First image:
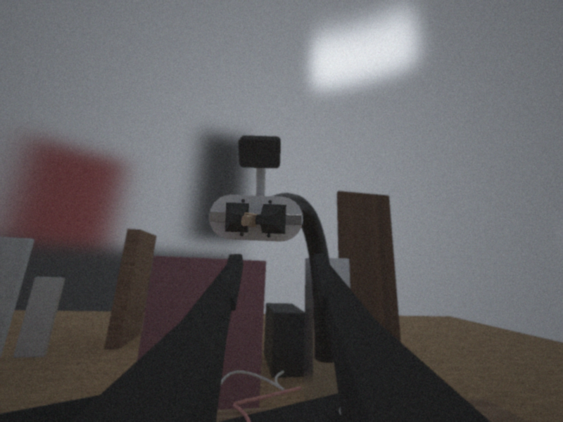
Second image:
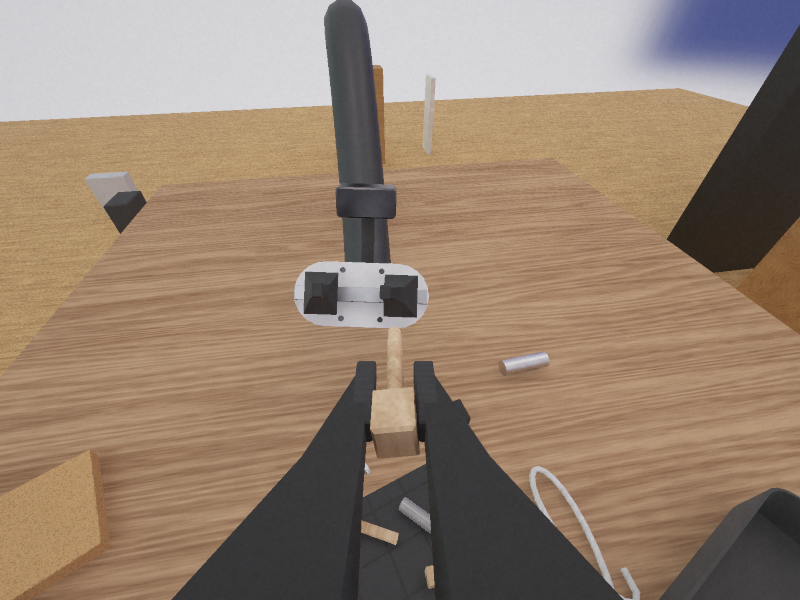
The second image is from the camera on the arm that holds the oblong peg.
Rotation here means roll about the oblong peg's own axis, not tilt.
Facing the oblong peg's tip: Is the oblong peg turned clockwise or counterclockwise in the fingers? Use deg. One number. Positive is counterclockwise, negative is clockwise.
-7
